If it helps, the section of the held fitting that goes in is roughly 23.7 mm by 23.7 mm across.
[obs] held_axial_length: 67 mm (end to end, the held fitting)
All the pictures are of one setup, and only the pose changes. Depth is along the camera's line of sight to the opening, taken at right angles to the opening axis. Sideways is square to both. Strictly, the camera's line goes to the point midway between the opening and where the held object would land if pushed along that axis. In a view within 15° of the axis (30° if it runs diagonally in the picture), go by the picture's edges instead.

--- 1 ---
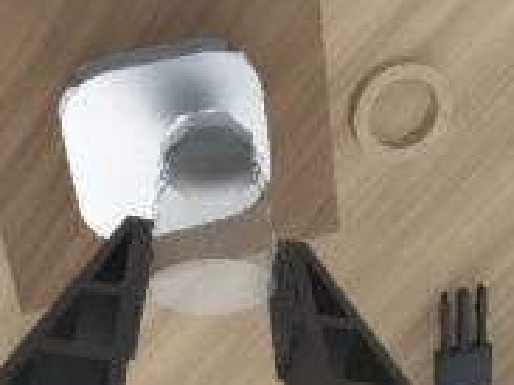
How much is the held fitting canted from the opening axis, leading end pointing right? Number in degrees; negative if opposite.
13

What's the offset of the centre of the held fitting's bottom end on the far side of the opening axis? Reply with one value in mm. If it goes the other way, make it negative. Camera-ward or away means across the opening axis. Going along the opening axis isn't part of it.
-7.2
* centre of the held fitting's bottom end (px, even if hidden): (210, 142)
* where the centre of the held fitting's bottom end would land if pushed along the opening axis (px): (200, 126)

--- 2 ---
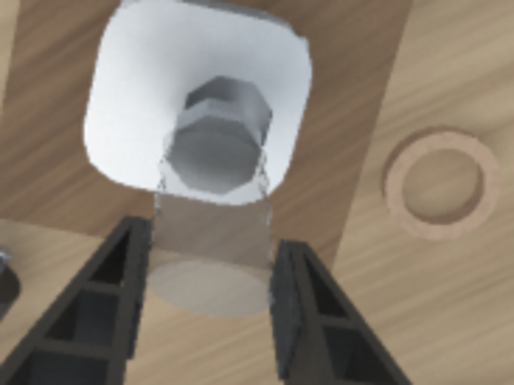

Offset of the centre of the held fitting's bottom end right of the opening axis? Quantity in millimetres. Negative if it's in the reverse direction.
-3.3

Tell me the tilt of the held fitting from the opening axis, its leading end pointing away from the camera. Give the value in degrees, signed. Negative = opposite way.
-9

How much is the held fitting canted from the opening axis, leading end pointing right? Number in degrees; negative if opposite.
4

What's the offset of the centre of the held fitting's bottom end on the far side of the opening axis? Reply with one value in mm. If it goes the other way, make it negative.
1.7
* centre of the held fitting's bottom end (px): (215, 129)
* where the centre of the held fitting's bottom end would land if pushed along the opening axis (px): (215, 127)

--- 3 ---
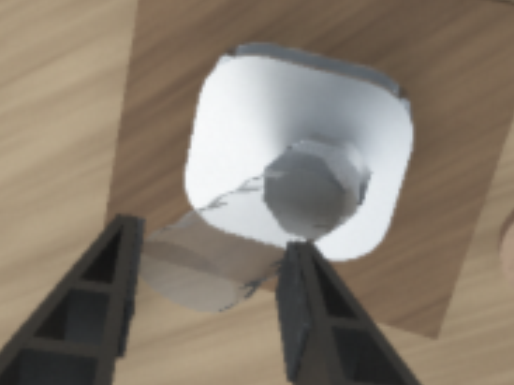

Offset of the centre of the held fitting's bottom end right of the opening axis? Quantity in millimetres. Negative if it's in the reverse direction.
1.2

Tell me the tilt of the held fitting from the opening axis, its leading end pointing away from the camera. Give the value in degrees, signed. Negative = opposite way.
2

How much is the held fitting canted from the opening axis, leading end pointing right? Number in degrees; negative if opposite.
23

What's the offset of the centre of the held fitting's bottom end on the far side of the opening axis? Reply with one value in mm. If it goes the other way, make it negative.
-2.3
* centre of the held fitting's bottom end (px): (327, 178)
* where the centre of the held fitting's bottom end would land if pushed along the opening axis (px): (328, 170)

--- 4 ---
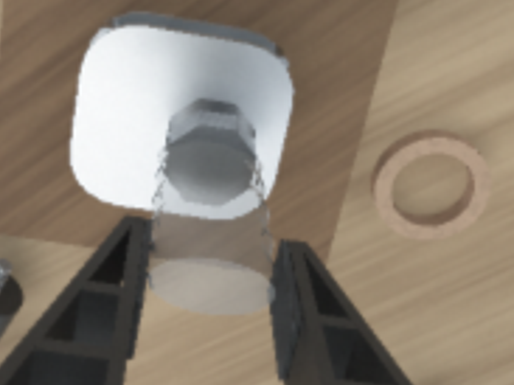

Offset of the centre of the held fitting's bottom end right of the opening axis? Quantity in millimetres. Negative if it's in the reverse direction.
0.0

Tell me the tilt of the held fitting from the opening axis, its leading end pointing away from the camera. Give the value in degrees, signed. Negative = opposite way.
0

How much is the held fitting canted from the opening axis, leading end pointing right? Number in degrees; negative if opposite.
0

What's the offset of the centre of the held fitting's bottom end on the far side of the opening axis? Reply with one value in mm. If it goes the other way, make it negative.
0.0
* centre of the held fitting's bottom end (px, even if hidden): (210, 142)
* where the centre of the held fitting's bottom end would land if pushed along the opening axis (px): (210, 140)
